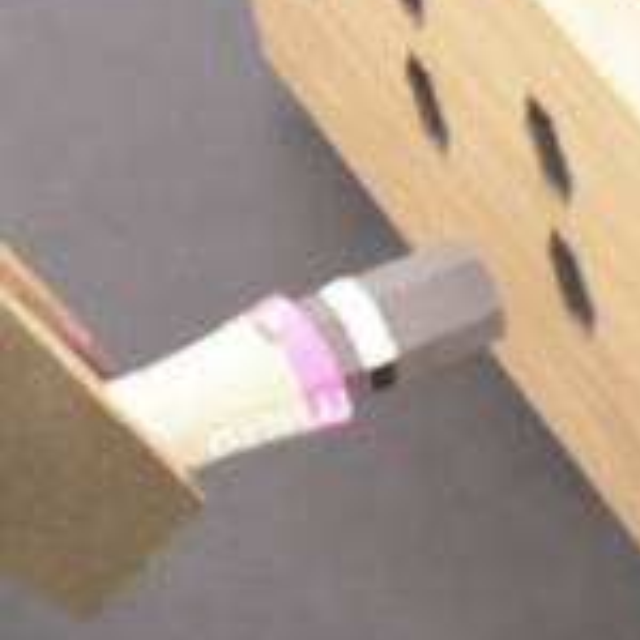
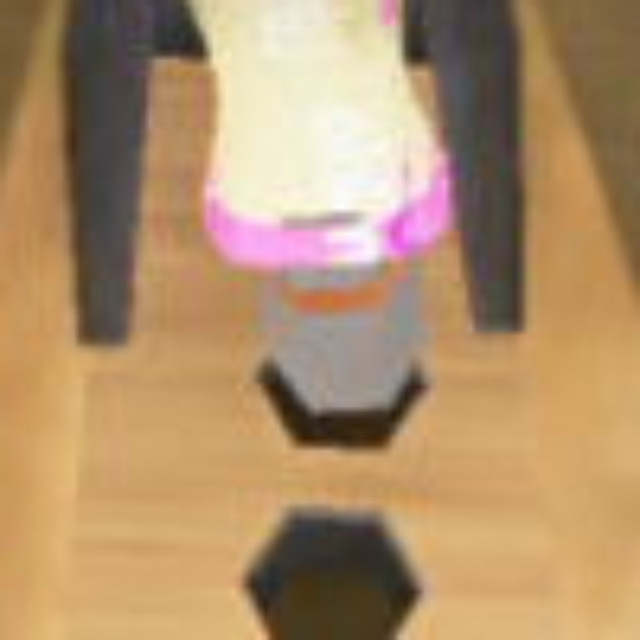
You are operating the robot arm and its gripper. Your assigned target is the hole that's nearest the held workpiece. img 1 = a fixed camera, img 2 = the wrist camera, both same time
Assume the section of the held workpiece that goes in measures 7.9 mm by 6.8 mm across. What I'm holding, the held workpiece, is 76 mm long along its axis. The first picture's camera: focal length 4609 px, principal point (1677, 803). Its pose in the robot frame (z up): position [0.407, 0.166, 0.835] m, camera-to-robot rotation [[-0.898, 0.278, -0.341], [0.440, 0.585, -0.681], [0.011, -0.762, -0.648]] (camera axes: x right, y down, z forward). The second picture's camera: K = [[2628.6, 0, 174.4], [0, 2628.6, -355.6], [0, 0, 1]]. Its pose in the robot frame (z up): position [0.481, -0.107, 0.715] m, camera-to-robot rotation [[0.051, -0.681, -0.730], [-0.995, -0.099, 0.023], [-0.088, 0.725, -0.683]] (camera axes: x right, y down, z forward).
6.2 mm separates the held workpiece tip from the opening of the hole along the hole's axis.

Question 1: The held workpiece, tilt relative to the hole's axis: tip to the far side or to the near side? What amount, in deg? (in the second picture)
Near side, 5°

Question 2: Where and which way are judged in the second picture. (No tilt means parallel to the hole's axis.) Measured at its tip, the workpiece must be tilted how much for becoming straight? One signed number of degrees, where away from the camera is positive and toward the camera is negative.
+5°

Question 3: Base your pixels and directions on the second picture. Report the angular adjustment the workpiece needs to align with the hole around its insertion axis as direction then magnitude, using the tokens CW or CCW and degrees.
CW 5

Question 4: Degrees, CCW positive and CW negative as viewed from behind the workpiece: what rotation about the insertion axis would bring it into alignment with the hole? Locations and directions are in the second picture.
-5°

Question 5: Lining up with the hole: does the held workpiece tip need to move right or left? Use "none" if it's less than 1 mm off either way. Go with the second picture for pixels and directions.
none

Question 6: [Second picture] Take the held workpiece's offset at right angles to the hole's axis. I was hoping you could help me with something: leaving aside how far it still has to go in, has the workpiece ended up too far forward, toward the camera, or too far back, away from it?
forward

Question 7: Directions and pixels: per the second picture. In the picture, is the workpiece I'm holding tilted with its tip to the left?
No

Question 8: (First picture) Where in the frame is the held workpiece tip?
(483, 285)

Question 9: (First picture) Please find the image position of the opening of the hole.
(571, 284)

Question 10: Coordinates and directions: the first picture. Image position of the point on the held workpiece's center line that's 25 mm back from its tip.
(152, 426)

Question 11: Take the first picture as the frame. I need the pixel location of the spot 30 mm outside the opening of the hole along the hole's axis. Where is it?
(162, 412)

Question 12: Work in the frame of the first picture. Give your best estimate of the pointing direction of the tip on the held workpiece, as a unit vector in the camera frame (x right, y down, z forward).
[0.80, -0.43, 0.41]

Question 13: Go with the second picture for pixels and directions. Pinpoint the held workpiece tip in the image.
(347, 351)

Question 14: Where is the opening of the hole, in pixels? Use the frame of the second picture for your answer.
(342, 377)

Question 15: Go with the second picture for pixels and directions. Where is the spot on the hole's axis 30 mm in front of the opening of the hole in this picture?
(331, 46)

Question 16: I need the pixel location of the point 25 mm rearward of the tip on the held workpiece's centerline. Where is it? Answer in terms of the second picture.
(304, 30)

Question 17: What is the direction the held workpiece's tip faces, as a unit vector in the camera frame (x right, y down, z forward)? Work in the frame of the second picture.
[0.12, 0.74, 0.66]

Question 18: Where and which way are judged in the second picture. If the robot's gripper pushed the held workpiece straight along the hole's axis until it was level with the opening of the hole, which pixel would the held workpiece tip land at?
(349, 410)

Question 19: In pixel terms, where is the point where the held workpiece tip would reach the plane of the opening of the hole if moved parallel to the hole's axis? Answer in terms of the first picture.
(565, 260)

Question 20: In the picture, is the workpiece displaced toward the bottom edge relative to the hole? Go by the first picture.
No

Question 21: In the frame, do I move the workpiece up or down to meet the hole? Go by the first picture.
down
